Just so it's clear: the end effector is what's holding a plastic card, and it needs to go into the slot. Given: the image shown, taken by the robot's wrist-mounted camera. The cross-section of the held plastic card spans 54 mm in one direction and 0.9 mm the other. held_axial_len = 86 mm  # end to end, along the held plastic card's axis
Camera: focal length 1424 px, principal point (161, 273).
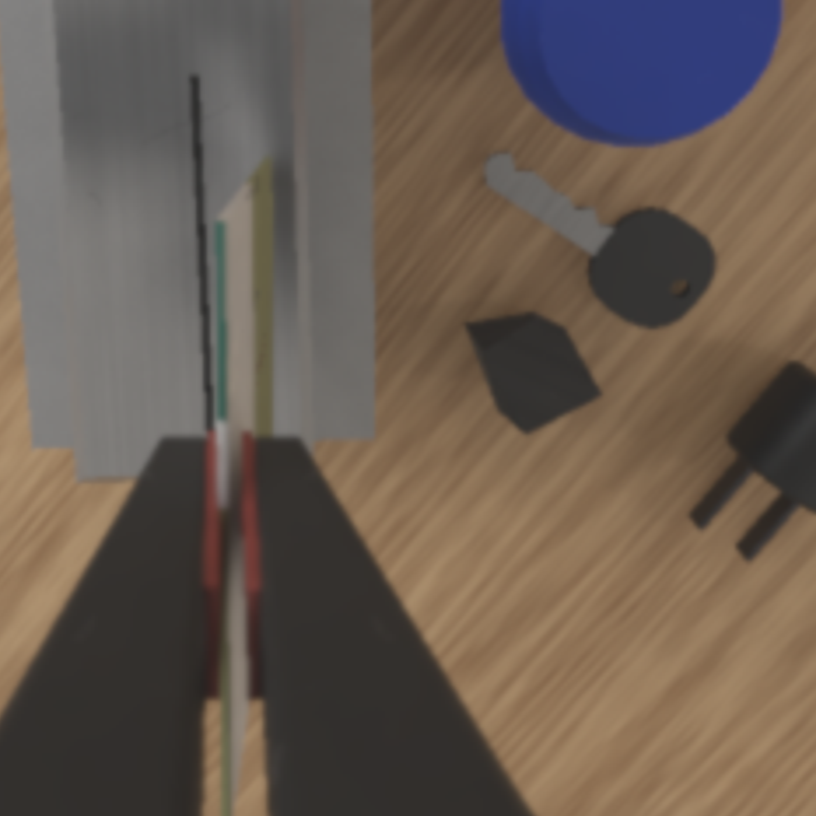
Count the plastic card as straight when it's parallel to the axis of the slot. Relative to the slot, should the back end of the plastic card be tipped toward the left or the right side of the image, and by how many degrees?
Toward the right side, 4.2 degrees
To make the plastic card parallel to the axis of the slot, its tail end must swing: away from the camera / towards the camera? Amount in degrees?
Away, 7.9°
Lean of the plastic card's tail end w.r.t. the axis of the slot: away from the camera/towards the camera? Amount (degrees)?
Towards, 7.9°
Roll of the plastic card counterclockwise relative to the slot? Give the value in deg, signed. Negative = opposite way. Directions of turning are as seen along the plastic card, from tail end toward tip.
-1.4
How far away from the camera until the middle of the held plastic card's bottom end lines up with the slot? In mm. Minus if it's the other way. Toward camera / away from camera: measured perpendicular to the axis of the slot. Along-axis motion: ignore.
-11.4
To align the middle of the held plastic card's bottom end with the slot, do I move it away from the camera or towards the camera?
Towards
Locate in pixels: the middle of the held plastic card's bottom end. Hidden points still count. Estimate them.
(269, 343)
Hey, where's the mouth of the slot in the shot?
(202, 262)
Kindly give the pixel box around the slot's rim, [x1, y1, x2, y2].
[190, 81, 214, 430]
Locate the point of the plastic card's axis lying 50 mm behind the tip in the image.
(249, 430)
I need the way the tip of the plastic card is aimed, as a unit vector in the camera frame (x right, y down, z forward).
[0.12, -0.14, 0.98]
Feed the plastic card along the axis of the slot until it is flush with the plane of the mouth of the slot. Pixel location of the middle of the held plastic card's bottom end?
(268, 334)
